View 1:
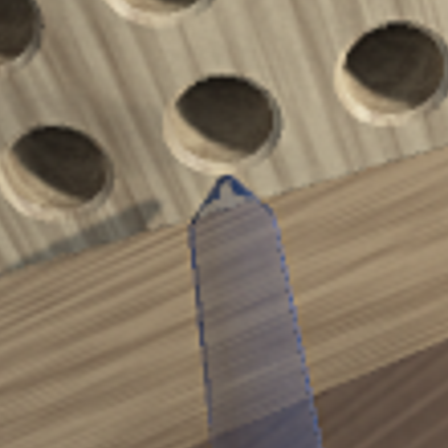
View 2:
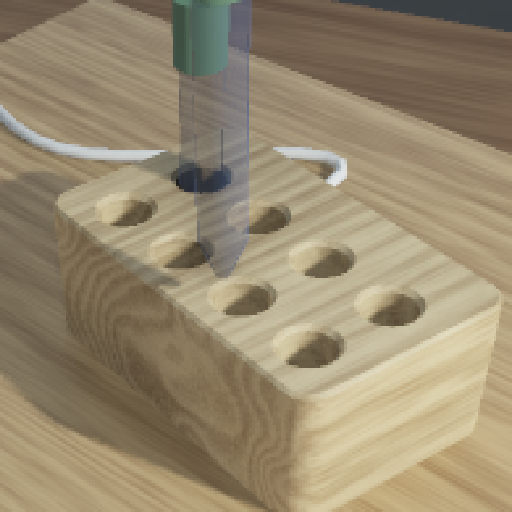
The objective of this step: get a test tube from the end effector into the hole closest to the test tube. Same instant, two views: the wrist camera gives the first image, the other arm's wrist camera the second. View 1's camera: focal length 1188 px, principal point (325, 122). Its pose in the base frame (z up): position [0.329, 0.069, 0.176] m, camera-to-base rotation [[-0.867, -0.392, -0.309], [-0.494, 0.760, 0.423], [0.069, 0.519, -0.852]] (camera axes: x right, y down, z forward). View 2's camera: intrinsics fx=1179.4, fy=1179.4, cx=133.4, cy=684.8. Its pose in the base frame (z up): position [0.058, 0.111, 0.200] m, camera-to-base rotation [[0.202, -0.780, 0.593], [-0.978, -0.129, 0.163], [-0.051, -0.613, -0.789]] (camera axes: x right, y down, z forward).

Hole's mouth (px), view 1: (222, 125)
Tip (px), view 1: (226, 183)
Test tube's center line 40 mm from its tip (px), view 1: (262, 418)
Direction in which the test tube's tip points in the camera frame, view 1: [-0.16, -0.56, 0.81]
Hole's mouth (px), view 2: (242, 295)
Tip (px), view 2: (222, 275)
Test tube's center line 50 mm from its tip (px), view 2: (220, 56)
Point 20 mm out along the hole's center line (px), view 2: (244, 214)
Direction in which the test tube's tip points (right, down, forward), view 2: [0.07, 0.53, 0.85]
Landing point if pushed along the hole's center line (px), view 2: (222, 301)
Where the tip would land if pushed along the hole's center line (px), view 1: (226, 155)

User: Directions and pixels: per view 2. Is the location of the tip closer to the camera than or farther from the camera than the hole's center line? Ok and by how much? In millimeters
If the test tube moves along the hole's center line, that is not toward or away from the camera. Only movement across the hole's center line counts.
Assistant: Closer, 2 mm

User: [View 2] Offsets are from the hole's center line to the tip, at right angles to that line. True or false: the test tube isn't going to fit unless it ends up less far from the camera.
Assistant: False

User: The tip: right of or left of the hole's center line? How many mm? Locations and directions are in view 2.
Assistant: Left, 4 mm

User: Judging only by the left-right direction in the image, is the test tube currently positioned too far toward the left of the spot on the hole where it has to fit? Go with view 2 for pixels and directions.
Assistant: Yes

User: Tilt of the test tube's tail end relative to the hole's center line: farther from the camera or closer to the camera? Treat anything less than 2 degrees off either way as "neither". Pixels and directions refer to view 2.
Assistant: Closer
